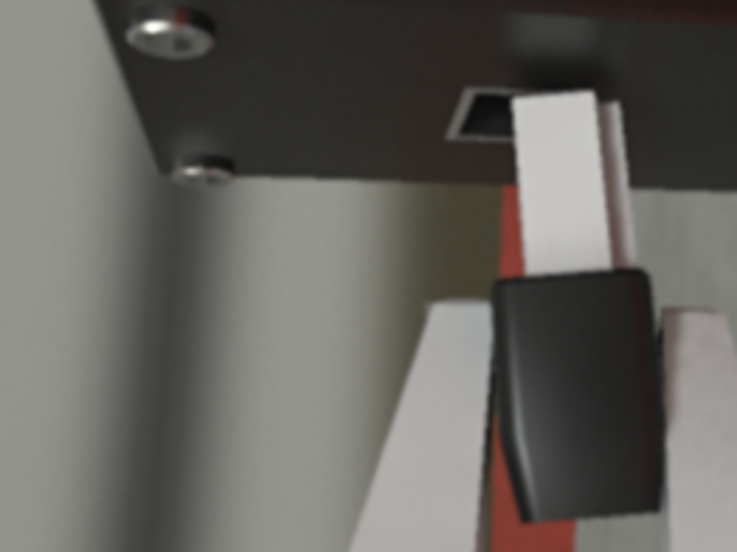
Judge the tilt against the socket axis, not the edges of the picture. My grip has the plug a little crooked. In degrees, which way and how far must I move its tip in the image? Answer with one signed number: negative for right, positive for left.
-3°
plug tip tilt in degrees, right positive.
-3
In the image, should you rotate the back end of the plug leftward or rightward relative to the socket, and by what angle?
Leftward, 3°
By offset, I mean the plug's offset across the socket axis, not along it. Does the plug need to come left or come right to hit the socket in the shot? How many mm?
Left, 4.4 mm
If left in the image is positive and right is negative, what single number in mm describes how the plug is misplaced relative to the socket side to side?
-4.4 mm
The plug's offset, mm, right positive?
4.4 mm
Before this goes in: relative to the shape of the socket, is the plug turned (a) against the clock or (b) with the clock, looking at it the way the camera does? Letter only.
a
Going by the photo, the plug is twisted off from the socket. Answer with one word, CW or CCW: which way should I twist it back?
CW
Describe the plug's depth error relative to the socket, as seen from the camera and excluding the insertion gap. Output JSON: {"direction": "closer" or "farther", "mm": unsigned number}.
{"direction": "closer", "mm": 5.2}
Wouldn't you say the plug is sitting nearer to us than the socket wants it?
Yes
